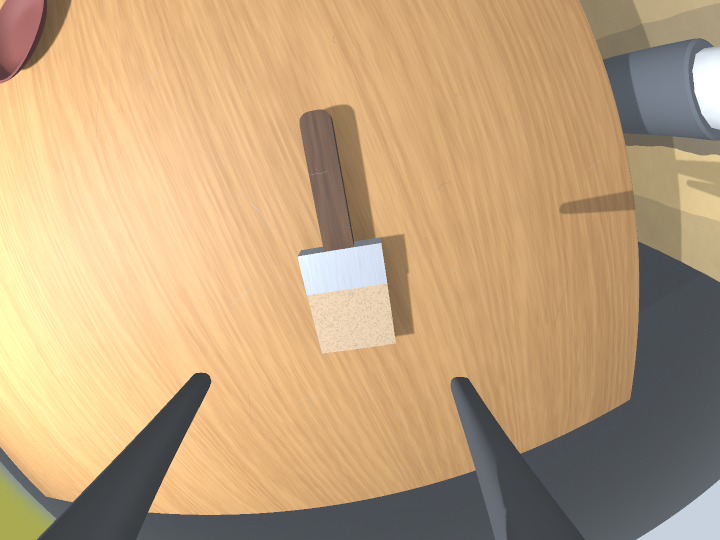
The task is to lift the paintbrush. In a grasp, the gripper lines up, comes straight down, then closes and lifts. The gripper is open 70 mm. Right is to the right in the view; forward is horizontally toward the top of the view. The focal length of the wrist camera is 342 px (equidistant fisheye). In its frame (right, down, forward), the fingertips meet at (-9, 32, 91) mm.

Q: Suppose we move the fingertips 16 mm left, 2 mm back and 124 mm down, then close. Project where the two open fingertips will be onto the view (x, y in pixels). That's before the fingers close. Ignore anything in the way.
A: (264, 255) and (376, 254)

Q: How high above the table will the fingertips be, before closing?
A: 8 mm

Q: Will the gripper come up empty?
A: Yes
